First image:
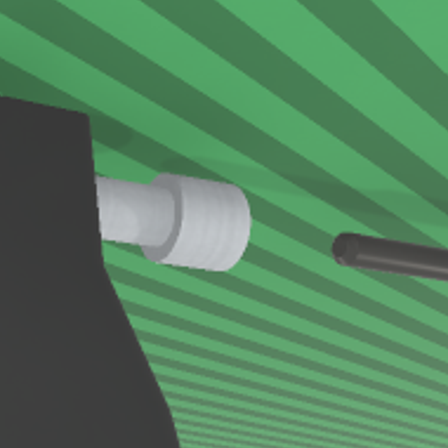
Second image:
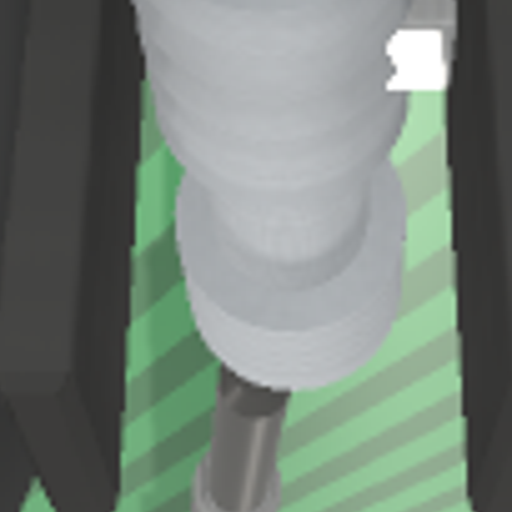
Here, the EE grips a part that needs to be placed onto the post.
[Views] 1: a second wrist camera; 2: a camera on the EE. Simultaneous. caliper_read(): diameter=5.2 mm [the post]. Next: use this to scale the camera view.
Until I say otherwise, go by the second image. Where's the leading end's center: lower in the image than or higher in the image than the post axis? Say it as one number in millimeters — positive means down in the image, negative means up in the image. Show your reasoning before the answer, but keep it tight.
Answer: Leading end at (295, 281), post at (256, 374)
Gap along the axis ≈ 22.0 mm
Pushed straight on, it lands at (274, 380)
Its miss has a component of 6.2 px down in the image
Scale that way ≈ 15.54 px/mm
Offset = 6.2 / 15.54 = 0.4 mm
So: 0.4

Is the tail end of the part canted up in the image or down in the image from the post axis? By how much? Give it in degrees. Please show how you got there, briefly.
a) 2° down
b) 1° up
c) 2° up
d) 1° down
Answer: Leading end at (295, 281)
30 mm back along its center line: (278, 38)
If it were straight, that would be at (338, 64)
The difference has a component of 25.7 px up in the image
At about 21.94 px/mm, that's 25.7 / 21.94 = 1.2 mm
Its tail end leans asin(1.2 / 30) = 2° that way, so its leading end points down in the image
So: c

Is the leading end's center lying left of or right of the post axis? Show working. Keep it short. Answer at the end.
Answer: Leading end at (295, 281), post at (256, 374)
Gap along the axis ≈ 22.0 mm
Pushed straight on, it lands at (274, 380)
Its miss has a component of 18.7 px right
Scale that way ≈ 14.79 px/mm
Offset = 18.7 / 14.79 = 1.3 mm
So: Right

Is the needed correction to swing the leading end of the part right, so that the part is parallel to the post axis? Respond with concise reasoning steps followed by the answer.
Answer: Leading end at (295, 281)
30 mm back along its center line: (278, 38)
If it were straight, that would be at (338, 64)
The difference has a component of 59.6 px left
At about 23.47 px/mm, that's 59.6 / 23.47 = 2.5 mm
Its tail end leans asin(2.5 / 30) = 5° that way, so its leading end points right
So: No

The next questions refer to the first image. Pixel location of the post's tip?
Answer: (339, 247)

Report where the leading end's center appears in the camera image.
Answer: (225, 227)

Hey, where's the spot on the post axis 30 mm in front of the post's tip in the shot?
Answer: (171, 220)

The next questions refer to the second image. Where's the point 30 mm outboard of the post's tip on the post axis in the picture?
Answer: (280, 226)

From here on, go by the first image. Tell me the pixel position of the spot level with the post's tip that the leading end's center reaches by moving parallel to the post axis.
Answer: (346, 247)
